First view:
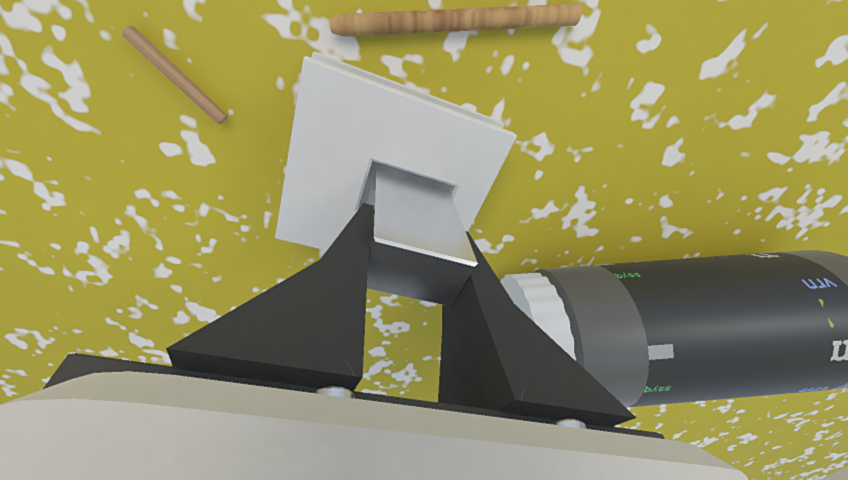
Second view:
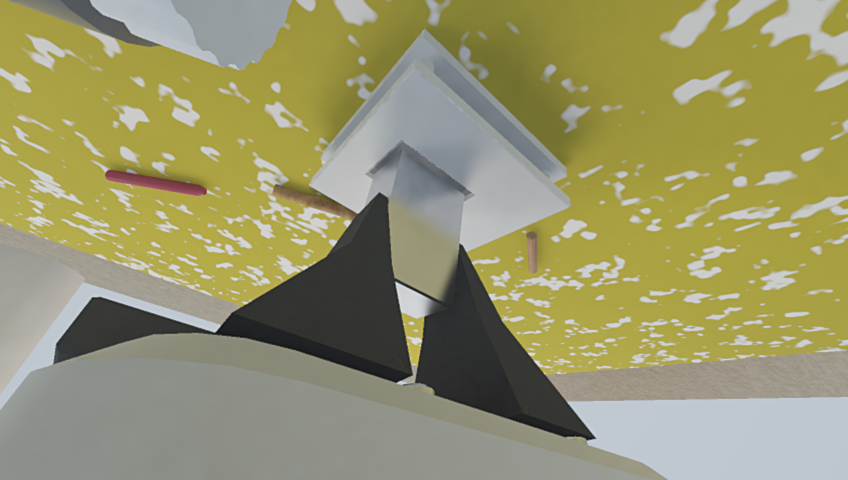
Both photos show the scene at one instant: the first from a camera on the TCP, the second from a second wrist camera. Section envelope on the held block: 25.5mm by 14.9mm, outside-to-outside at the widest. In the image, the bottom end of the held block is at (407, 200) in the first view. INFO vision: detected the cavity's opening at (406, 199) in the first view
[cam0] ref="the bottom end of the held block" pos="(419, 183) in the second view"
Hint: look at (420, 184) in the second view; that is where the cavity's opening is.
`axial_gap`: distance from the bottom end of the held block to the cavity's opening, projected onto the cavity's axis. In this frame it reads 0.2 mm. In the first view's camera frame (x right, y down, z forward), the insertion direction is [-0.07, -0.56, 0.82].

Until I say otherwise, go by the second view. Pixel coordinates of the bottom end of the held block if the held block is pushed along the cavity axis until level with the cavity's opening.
(419, 183)
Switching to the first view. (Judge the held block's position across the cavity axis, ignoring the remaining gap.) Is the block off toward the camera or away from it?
away
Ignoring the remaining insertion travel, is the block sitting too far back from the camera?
Yes.
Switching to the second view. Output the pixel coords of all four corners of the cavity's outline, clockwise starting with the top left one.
(368, 174), (402, 143), (471, 194), (434, 216)
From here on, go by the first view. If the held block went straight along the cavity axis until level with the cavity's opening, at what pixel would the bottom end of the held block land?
(407, 200)
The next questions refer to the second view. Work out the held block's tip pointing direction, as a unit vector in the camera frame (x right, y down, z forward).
[0.16, -0.83, 0.53]
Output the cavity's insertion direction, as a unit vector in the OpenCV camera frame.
[0.16, -0.84, 0.53]
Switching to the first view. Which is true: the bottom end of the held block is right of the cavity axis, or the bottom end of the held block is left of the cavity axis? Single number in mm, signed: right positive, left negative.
0.3
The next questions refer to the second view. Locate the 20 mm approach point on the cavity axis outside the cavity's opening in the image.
(410, 235)
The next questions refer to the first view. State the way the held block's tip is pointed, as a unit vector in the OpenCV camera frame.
[-0.07, -0.56, 0.82]
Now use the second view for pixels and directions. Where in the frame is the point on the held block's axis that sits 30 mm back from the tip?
(403, 264)
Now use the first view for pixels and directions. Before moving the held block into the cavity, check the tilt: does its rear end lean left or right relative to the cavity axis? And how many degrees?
0 deg
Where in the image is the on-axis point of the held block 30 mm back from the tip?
(413, 252)
